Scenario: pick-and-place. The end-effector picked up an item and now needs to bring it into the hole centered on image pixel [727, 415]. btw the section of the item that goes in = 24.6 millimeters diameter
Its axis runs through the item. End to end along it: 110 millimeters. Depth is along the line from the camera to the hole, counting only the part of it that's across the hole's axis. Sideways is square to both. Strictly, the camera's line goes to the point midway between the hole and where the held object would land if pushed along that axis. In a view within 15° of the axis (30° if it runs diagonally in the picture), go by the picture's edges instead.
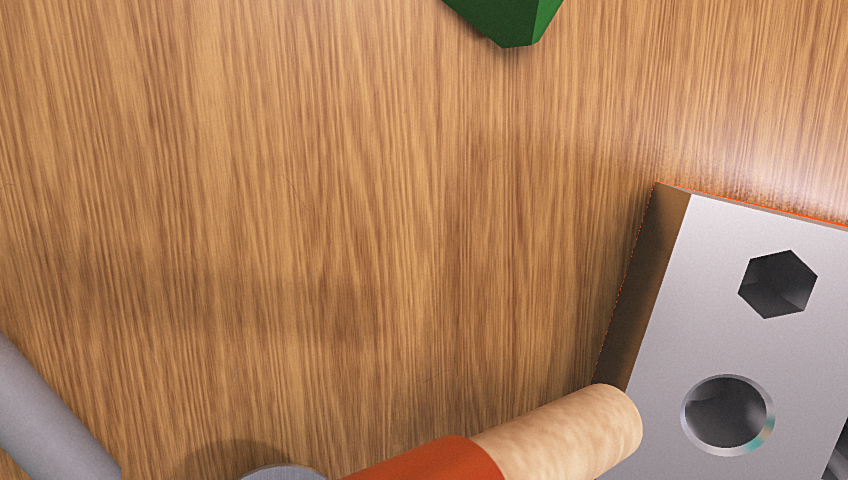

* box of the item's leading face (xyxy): [573, 383, 642, 458]
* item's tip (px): (606,420)
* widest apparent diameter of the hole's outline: 83 px
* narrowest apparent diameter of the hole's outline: 71 px
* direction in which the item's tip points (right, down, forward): [0.71, -0.04, 0.71]
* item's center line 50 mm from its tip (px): (517,469)
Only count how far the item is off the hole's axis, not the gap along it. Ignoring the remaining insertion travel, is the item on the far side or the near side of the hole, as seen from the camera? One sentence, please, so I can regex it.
It is on the near side.
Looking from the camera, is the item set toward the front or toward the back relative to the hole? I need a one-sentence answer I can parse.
It is set toward the front.
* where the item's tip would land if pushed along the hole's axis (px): (602,403)
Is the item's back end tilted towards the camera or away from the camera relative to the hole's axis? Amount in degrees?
towards, 22°
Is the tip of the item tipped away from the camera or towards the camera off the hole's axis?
away
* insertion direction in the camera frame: [0.19, -0.17, 0.97]
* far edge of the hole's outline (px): (742,448)
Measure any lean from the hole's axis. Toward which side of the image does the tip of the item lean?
Right
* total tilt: 34°
